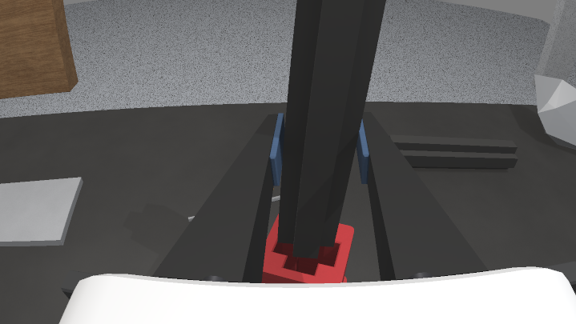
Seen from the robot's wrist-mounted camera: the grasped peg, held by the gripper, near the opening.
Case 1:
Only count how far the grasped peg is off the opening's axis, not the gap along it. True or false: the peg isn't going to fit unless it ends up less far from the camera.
True
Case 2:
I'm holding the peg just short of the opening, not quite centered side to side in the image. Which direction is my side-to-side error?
Leftward.
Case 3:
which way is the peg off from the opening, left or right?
left
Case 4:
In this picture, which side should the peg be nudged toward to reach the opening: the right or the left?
It should be nudged toward the right.
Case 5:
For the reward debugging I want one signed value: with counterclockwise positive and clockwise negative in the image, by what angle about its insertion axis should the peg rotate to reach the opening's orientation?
-13.7°
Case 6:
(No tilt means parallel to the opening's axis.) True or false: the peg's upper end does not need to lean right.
true
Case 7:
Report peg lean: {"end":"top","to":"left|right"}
{"end":"top","to":"right"}
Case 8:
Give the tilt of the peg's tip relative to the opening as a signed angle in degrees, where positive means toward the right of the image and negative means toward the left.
-2.5°
